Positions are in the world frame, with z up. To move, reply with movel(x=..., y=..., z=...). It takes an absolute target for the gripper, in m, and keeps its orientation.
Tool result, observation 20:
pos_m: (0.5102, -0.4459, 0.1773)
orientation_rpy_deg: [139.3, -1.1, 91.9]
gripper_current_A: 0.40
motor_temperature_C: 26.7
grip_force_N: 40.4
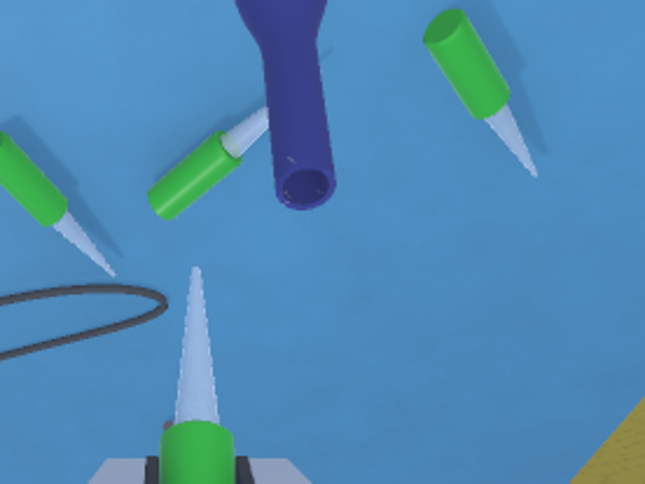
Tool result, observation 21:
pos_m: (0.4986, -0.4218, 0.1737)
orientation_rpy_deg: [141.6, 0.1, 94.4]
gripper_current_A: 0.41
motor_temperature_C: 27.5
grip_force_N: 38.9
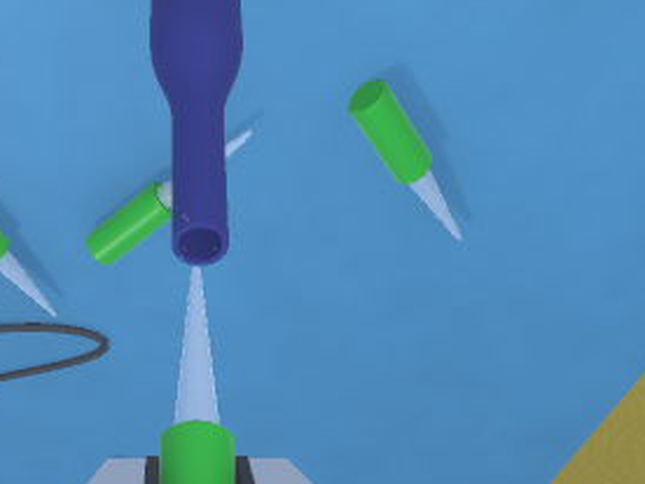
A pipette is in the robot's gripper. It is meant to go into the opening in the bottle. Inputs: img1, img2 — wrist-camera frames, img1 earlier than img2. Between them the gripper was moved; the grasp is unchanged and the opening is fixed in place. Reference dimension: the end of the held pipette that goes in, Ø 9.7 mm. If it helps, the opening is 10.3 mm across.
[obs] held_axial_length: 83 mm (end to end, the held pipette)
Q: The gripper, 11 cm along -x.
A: movel(x=0.3886, y=-0.4218, z=0.1737)
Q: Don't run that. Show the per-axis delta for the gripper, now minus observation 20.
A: (-0.0116, 0.0241, -0.0036)
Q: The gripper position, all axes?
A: (0.4986, -0.4218, 0.1737)
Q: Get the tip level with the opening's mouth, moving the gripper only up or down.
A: movel(x=0.4986, y=-0.4218, z=0.1659)
